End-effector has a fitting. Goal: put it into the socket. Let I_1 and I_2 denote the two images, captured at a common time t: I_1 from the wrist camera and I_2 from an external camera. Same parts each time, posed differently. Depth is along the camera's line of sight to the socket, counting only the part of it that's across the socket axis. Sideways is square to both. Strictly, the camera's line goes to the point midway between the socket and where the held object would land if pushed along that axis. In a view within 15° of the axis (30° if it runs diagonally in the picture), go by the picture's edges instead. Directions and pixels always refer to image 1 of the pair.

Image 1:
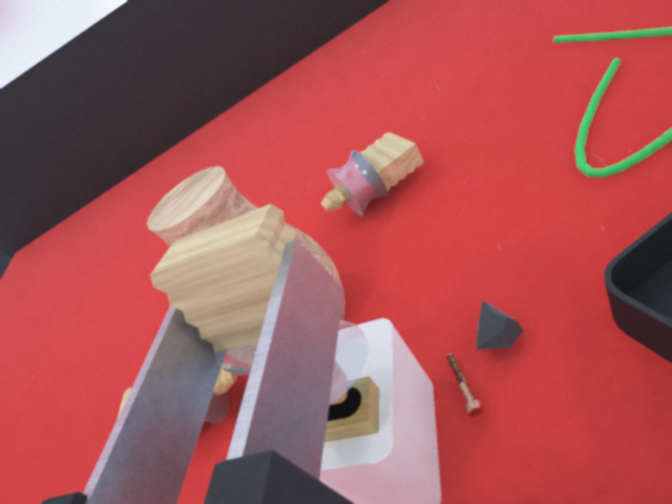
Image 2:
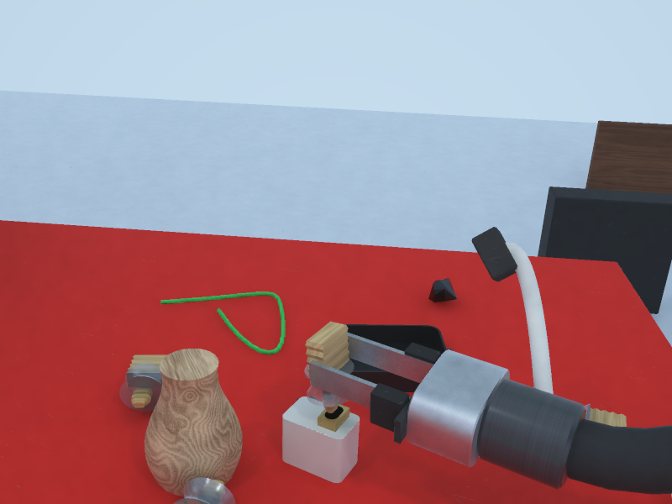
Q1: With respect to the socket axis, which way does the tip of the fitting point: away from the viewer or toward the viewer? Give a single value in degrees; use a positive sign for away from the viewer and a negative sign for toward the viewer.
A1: -5
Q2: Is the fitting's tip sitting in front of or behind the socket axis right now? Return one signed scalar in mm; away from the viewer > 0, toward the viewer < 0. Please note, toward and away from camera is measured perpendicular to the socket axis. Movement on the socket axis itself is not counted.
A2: 1.5
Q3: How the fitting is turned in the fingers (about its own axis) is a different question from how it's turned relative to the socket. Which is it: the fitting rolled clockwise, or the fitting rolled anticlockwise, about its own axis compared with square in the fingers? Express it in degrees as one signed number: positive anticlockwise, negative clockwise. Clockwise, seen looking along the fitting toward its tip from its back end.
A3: 1
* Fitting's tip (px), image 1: (333, 396)
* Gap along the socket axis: 2.2 mm

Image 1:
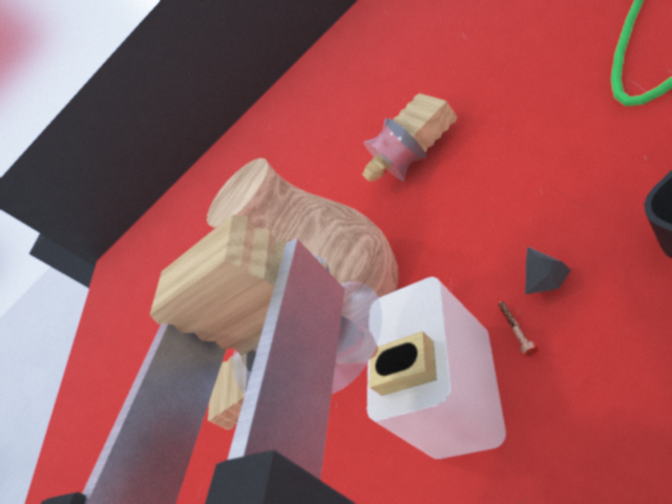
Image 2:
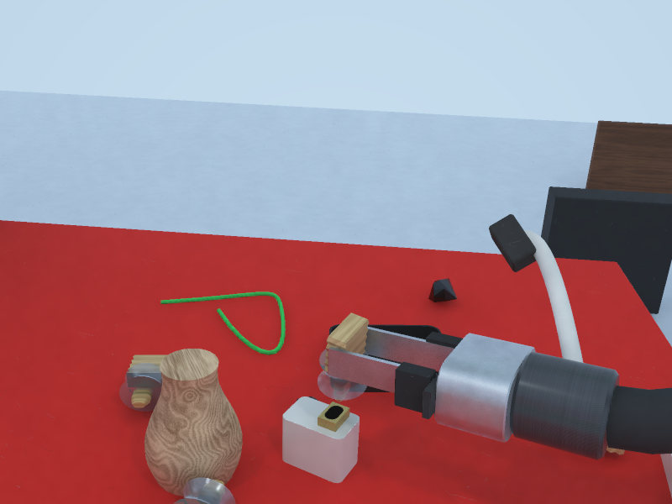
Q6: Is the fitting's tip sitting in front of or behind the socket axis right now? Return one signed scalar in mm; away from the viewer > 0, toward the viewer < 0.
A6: -4.1
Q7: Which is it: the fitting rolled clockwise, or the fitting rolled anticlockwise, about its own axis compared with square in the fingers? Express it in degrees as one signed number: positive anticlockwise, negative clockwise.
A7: 1
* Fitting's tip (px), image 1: (366, 352)
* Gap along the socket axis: 18.8 mm

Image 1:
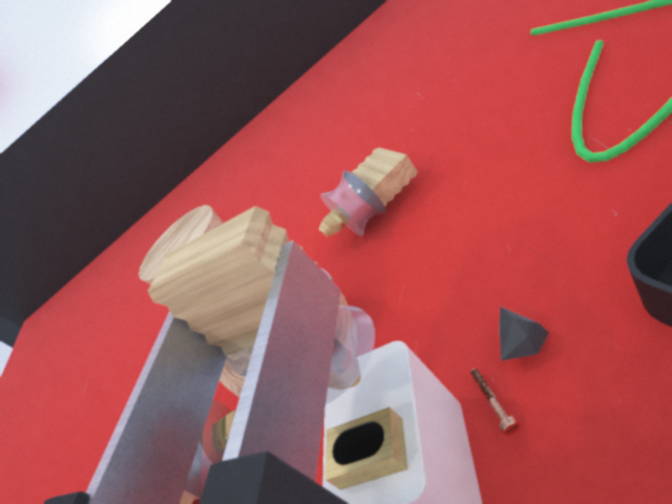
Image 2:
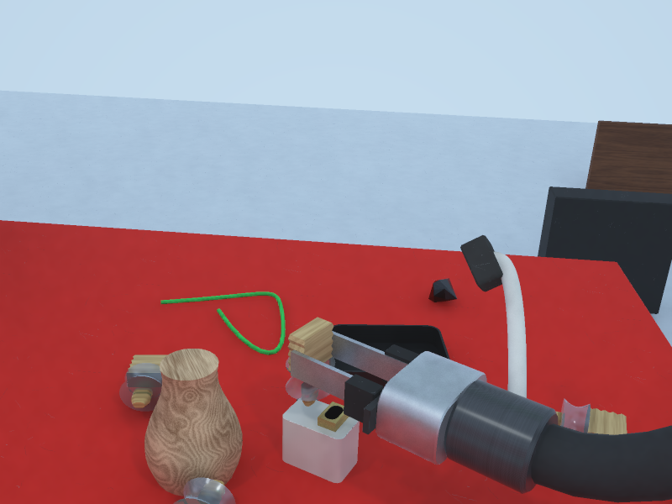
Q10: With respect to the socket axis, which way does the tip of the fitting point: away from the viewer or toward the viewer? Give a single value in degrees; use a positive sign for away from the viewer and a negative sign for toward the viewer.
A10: 0
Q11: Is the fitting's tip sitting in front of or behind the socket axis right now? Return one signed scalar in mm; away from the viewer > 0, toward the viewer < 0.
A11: 19.5
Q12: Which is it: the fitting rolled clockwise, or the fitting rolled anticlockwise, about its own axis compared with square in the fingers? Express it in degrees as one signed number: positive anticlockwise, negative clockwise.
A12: 0
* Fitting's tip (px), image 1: (348, 380)
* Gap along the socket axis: 2.0 mm

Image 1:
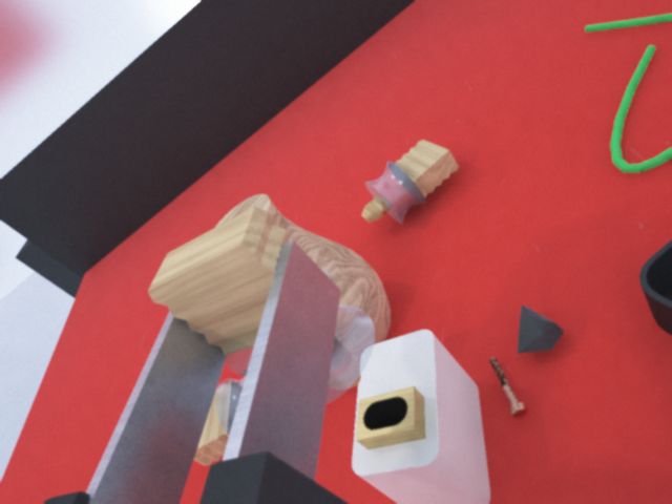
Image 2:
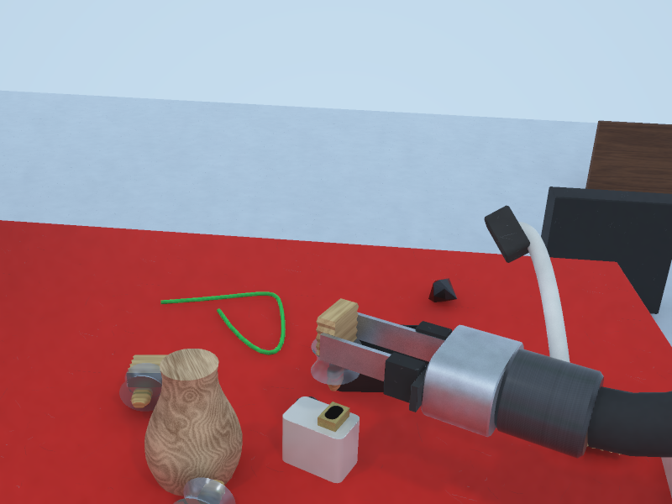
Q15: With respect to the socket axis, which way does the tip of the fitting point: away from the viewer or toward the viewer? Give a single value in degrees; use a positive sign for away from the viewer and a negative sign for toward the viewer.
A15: 0
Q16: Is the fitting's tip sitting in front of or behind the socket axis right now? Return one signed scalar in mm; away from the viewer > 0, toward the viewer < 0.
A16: 0.0
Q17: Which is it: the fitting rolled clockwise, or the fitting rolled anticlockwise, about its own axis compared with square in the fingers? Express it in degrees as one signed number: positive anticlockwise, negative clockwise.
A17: 0
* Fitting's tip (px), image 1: (348, 380)
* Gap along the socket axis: 26.5 mm
